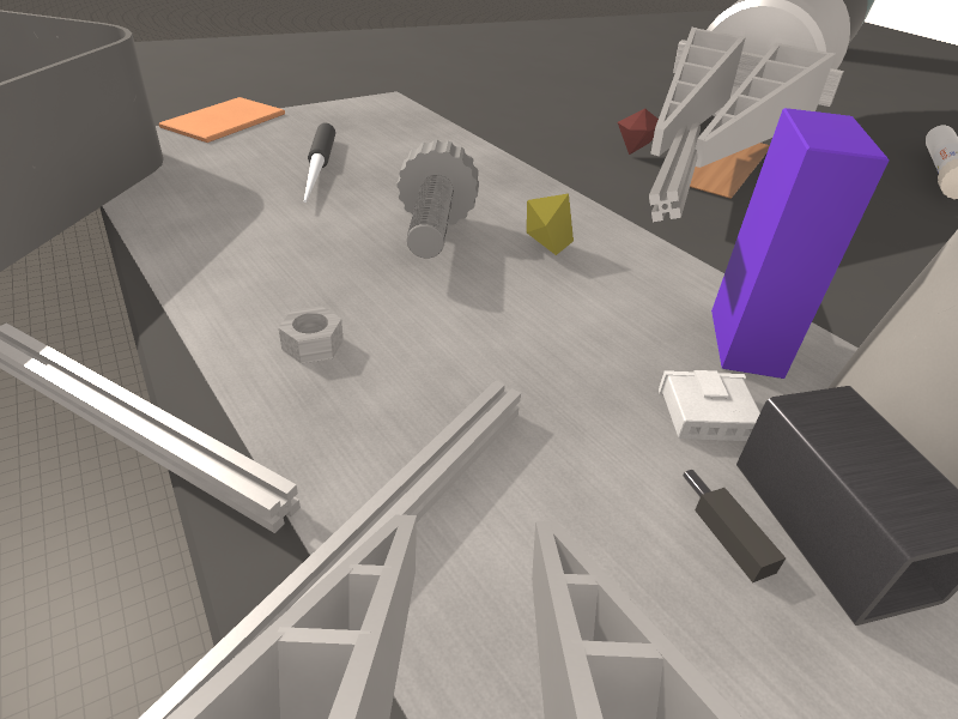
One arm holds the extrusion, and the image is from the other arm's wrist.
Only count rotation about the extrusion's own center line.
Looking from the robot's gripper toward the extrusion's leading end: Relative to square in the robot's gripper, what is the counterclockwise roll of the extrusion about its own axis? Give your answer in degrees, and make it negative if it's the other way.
-23
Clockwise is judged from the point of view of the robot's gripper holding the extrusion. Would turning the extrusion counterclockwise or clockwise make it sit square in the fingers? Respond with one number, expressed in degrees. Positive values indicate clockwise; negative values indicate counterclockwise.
-23
